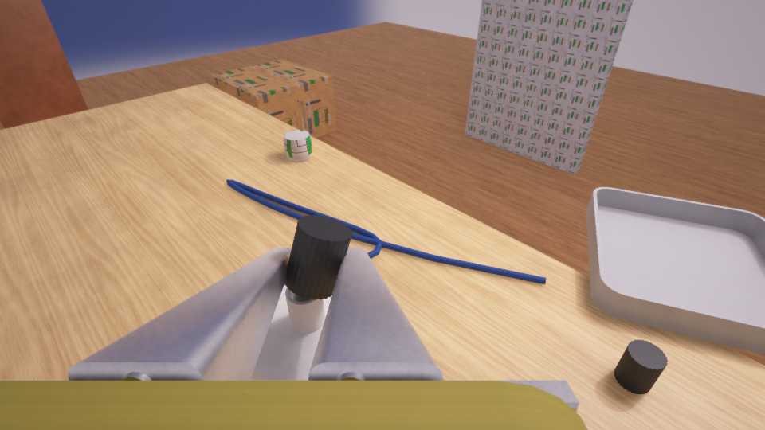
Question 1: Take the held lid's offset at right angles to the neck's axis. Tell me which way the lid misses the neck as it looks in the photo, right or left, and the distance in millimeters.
Right, 3 millimeters
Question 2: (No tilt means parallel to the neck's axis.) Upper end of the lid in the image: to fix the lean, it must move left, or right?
left
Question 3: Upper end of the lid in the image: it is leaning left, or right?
right
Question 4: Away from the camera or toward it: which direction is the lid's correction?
Away from the camera.
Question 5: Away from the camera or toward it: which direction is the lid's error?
Toward the camera.
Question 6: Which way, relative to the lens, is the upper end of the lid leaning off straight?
Away from the lens
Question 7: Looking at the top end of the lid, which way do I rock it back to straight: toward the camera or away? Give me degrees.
Toward the camera, 9°
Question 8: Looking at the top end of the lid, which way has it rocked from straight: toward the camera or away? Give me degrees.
Away from the camera, 9°
